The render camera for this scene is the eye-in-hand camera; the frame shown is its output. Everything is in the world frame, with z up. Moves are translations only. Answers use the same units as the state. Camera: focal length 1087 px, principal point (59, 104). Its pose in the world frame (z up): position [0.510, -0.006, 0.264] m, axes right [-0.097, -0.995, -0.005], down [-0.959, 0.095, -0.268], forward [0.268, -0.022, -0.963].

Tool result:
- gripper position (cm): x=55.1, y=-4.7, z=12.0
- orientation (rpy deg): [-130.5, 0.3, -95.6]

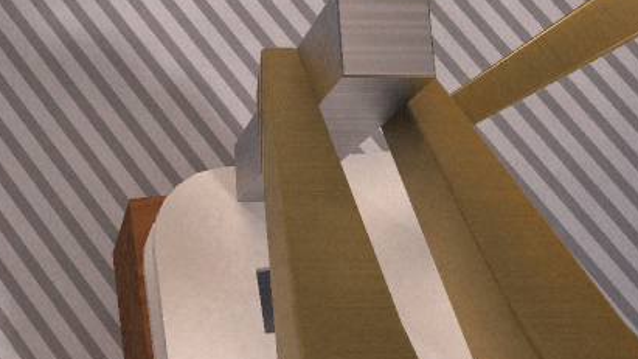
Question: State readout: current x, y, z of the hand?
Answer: x=55.1, y=-4.7, z=12.0
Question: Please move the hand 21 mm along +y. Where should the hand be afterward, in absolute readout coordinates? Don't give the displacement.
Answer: x=55.1, y=-2.6, z=12.0
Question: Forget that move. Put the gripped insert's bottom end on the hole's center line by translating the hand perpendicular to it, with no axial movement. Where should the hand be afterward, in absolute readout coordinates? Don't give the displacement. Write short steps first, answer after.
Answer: Now at x=55.1, y=-4.7, z=12.0
Move by x=-2.3, y=-0.2, z=0.0
x: 55.1 - 2.3 = 52.8
y: -4.7 - 0.2 = -4.9
z: 12.0 + 0.0 = 12.0
So: x=52.8, y=-4.9, z=12.0
